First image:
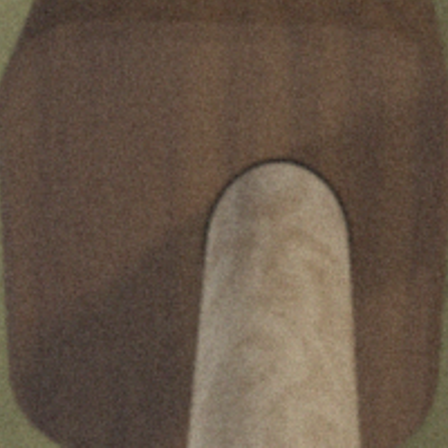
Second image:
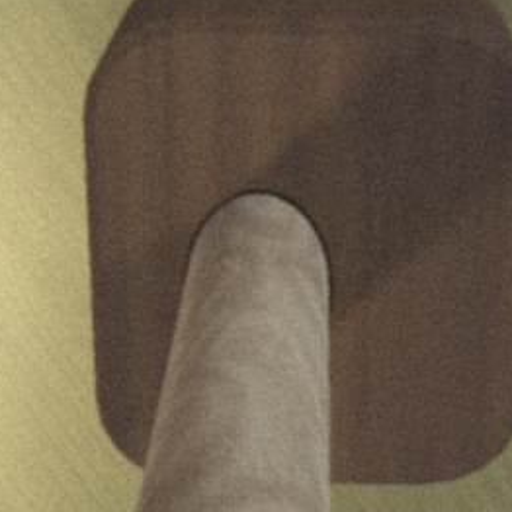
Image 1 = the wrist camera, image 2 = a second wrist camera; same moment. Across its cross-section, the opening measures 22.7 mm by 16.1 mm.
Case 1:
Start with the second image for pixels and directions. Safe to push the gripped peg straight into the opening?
Yes. It's lined up and straight, so push it straight in.
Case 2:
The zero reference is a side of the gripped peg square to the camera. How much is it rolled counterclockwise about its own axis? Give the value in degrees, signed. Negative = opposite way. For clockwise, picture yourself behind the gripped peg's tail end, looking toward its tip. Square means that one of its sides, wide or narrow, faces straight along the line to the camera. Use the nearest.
6
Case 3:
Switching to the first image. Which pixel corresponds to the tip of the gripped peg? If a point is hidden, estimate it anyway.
(277, 250)
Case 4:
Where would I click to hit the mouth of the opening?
(277, 249)
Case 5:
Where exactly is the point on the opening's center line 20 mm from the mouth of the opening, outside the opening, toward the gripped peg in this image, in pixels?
(274, 360)
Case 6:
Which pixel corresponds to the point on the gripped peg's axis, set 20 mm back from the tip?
(275, 362)
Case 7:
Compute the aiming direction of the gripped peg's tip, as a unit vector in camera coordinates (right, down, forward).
[0.00, -0.35, 0.94]
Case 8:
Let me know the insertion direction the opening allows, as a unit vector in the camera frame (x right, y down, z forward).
[0.01, -0.35, 0.94]
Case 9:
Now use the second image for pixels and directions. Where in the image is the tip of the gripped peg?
(258, 285)
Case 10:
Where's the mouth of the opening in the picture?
(258, 285)
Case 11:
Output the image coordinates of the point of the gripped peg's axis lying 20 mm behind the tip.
(248, 378)
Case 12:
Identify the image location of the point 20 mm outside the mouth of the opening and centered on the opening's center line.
(249, 378)
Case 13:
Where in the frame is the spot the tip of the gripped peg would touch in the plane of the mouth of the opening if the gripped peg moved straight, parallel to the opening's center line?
(258, 285)
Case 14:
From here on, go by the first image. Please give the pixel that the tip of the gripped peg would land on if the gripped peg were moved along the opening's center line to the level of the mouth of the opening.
(277, 249)
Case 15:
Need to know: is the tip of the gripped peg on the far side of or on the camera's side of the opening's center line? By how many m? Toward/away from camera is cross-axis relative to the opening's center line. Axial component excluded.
0.000 m
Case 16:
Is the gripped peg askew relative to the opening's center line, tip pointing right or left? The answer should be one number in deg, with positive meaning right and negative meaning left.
0
